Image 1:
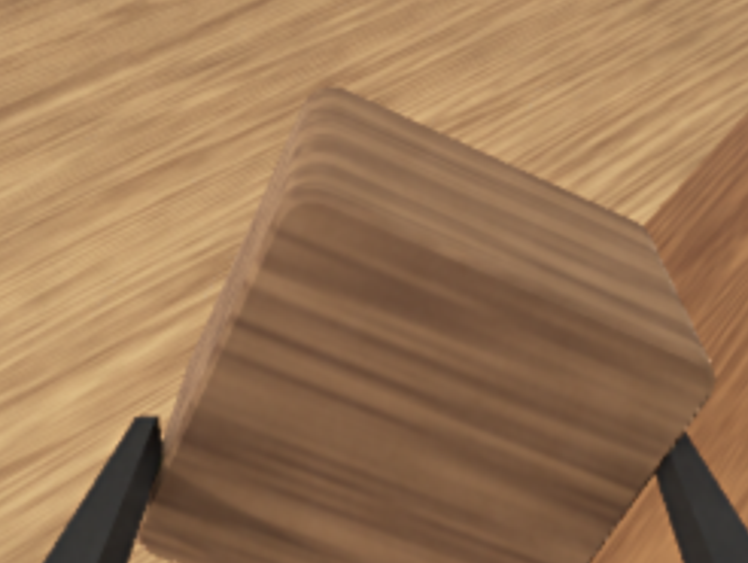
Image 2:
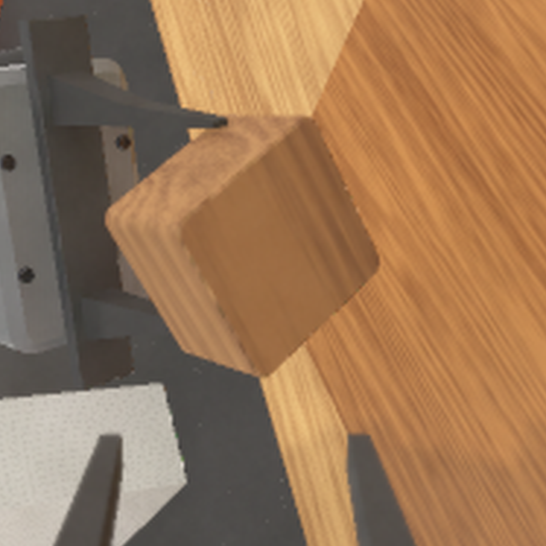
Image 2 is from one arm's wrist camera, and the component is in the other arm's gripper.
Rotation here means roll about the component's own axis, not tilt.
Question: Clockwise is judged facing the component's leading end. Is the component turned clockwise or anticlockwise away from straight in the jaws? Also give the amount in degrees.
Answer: 25.3° anticlockwise
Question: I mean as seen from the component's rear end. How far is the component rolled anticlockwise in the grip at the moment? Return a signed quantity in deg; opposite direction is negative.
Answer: -25.3
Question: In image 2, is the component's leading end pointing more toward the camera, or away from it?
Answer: Toward
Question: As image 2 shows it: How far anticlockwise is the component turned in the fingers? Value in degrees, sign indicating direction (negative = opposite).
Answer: 25.3
